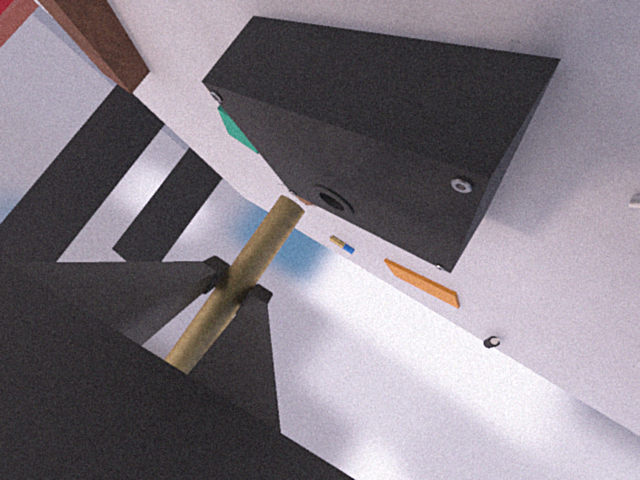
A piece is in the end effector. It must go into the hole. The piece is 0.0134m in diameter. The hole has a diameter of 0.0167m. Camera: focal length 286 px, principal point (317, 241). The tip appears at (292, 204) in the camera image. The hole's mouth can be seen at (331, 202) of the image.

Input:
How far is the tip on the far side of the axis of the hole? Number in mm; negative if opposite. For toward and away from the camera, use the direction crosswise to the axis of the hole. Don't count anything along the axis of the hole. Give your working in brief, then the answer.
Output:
Tip at (292, 204), hole at (331, 202)
Gap along the axis ≈ 17.2 mm
Pushed straight in, it lands at (313, 173)
Its miss has a component of 12.7 px toward the camera
Scale that way ≈ 0.57 px/mm
Offset = 12.7 / 0.57 = 22.3 mm
=> -22.3
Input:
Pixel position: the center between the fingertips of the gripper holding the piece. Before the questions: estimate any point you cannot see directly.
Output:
(238, 283)
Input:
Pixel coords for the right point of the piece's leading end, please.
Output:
(304, 212)
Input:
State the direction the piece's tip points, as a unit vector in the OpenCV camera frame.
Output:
[0.55, -0.82, 0.15]
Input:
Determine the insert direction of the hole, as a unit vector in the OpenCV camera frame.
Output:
[0.55, -0.83, 0.12]
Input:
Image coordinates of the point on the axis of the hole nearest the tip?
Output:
(314, 228)
